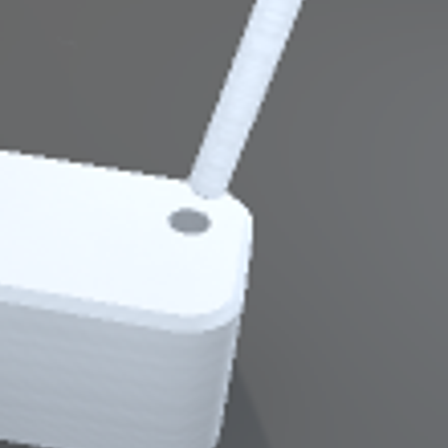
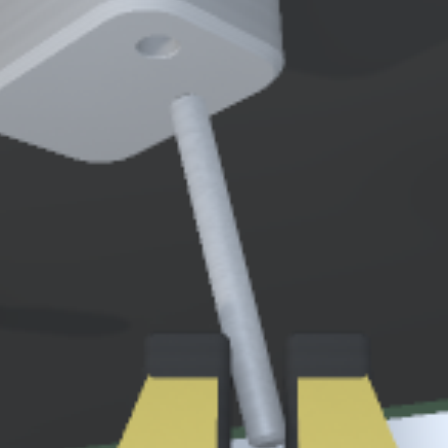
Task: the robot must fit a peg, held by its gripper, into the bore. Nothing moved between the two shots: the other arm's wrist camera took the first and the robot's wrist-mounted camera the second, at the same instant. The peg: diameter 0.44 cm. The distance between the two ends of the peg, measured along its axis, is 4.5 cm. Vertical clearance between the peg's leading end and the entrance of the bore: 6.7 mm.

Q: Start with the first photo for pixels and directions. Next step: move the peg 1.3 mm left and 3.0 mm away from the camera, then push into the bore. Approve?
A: Not yet. Tilt the peg's back end 11° left and 2° away from the camera, pivoting on its tip. Then make that move, and guide it straight in.
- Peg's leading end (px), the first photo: (204, 191)
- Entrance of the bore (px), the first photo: (189, 221)
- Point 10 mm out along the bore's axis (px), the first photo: (199, 152)
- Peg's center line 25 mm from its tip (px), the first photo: (275, 10)
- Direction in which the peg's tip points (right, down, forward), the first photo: [-0.28, 0.77, 0.57]
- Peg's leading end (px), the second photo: (186, 101)
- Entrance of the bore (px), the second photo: (157, 47)
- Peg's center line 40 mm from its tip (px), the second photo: (260, 406)
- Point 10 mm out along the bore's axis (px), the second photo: (162, 123)
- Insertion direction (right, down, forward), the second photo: [-0.07, -0.97, 0.21]
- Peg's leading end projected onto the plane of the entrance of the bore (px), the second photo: (183, 50)
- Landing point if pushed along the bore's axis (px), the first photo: (198, 236)

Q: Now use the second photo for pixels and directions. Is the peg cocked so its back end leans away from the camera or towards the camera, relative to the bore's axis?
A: Towards

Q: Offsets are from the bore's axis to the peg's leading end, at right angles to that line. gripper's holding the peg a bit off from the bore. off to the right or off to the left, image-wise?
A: to the right
